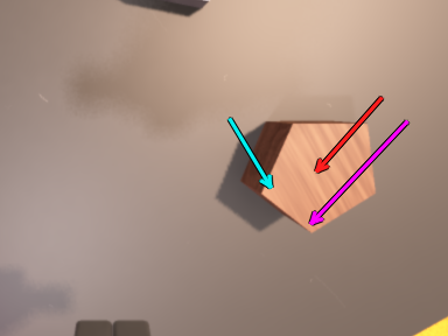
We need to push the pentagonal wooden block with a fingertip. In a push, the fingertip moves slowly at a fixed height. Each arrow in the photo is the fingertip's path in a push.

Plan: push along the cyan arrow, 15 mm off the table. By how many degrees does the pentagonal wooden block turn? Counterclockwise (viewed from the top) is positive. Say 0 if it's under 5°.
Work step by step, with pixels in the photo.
The push goes from (230, 119) to (270, 186).
In the photo, it goes mostly down.
The center of mass is at (305, 169). Projected to the push's height, it's at (300, 167).
The push's line passes left of the center of mass.
Pushing down, left of the center of mass, turns it counterclockwise.
Answer: 18
